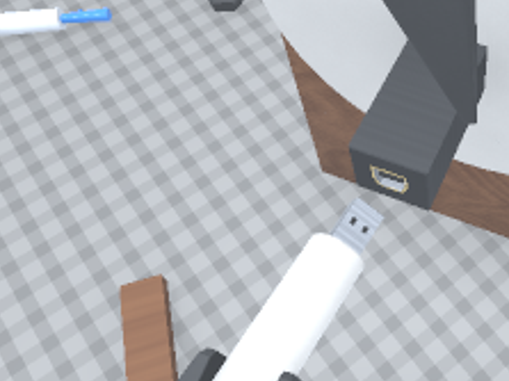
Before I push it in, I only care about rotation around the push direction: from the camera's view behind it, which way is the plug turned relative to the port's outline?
Clockwise
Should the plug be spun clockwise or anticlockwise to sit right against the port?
anticlockwise
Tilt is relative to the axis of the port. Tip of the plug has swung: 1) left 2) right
2
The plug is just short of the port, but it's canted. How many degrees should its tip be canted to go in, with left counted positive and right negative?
+6°
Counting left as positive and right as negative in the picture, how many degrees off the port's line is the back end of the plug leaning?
6°
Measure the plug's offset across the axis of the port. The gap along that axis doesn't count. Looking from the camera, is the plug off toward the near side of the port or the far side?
Far side
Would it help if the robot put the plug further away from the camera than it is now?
No
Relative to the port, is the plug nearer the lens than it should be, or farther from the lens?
Farther
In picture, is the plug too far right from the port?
No
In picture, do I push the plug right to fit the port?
Yes
